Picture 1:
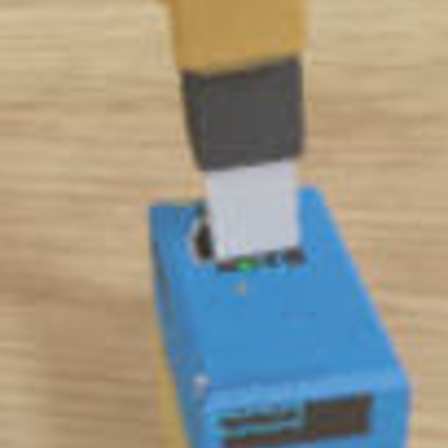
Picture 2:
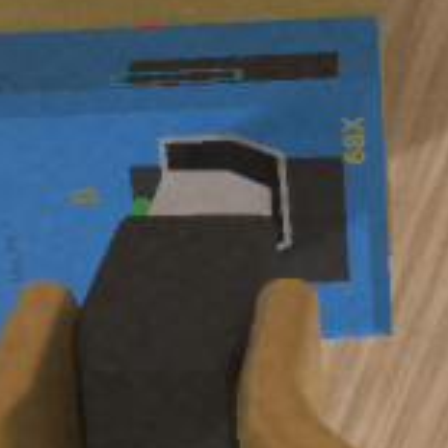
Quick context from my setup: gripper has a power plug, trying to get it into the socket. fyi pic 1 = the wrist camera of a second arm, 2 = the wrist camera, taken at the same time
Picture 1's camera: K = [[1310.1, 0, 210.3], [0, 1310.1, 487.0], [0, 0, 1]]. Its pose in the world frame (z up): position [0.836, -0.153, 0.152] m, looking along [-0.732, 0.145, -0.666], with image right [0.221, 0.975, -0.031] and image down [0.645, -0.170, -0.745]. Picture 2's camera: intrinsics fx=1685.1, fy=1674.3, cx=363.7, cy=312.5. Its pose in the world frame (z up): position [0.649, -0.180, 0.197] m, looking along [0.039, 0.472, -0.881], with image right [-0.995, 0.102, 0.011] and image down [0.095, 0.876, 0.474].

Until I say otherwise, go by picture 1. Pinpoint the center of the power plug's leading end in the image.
(252, 235)
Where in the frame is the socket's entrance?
(234, 238)
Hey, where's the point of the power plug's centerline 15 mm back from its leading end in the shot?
(245, 146)
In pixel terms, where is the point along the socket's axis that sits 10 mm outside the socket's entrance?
(233, 179)
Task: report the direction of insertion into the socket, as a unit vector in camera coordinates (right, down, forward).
[0.03, 0.75, 0.67]
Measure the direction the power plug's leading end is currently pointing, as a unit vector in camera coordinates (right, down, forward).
[0.09, 0.71, 0.70]
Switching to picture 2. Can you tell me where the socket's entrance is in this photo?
(226, 202)
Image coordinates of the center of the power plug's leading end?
(221, 229)
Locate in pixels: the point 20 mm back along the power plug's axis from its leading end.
(195, 314)
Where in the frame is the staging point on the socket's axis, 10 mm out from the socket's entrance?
(219, 247)
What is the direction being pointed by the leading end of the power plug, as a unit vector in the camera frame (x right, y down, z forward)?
[0.03, -0.41, 0.91]
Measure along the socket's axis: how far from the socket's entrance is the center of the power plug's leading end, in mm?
1 mm
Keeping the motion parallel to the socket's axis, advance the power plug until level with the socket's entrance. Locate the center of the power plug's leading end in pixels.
(221, 226)
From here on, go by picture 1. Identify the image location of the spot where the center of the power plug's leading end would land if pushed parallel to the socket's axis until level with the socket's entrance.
(252, 239)
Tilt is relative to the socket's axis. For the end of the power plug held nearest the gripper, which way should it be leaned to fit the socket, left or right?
right
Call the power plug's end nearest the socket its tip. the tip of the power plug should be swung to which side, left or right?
left
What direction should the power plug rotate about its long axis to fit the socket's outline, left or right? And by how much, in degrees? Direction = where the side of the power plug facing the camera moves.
1 deg right
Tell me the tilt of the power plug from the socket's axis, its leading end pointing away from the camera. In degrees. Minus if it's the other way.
3
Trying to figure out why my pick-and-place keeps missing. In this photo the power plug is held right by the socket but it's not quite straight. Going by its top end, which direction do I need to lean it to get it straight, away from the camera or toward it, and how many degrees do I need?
Away from the camera, 3°
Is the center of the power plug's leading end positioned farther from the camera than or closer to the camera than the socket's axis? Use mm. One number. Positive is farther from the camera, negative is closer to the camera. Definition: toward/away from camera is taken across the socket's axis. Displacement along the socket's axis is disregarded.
0
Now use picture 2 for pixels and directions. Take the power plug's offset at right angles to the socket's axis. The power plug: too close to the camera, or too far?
Too far
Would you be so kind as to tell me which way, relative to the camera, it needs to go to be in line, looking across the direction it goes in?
Toward the camera
